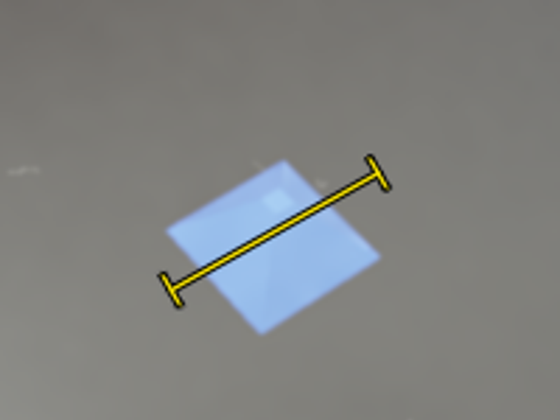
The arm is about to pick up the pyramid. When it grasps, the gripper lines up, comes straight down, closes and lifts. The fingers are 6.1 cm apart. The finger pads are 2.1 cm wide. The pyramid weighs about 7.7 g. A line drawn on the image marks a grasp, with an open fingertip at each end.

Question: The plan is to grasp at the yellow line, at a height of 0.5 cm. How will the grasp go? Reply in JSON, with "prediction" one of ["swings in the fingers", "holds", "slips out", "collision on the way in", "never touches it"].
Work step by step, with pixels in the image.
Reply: Open fingertips: (171, 290) and (378, 173)
Way in: clear.
The fingers overlap it by 1.2 cm from their tips.
They meet a corner or a slope.
That's too steep for friction to hold.
Answer: {"prediction": "slips out"}
